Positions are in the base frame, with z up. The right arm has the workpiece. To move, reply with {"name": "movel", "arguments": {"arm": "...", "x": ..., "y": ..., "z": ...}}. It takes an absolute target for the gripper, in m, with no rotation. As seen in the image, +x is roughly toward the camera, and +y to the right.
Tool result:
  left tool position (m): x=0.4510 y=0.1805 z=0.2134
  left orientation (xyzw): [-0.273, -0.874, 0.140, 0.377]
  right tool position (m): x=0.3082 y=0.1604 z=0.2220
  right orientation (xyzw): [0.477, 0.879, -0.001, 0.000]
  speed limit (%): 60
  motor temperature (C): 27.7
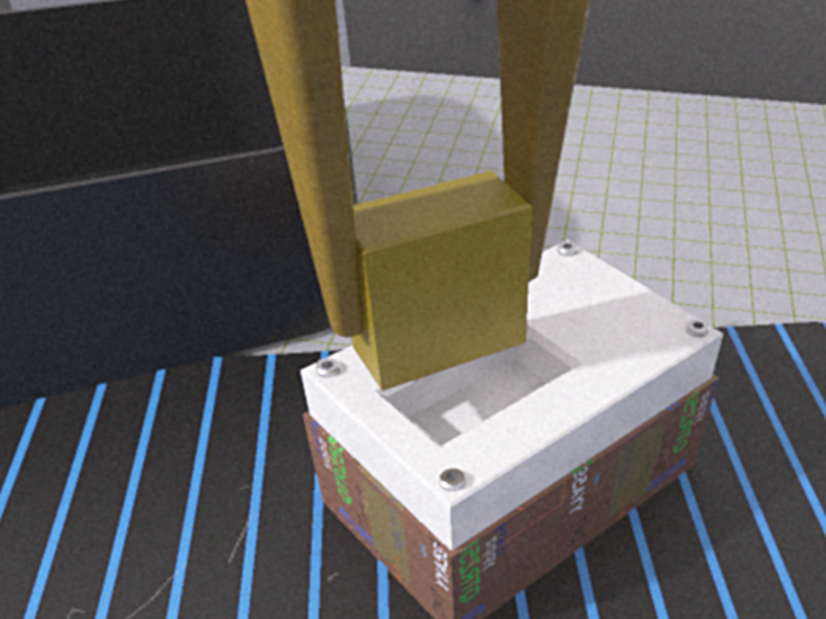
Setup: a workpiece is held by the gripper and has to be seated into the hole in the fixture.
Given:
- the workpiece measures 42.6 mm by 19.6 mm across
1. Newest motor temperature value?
27.7 C

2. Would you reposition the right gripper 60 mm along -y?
{"name": "movel", "arguments": {"arm": "right", "x": 0.3082, "y": 0.1004, "z": 0.2220}}

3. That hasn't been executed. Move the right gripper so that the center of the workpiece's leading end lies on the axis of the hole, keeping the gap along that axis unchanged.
{"name": "movel", "arguments": {"arm": "right", "x": 0.3105, "y": 0.1718, "z": 0.2220}}
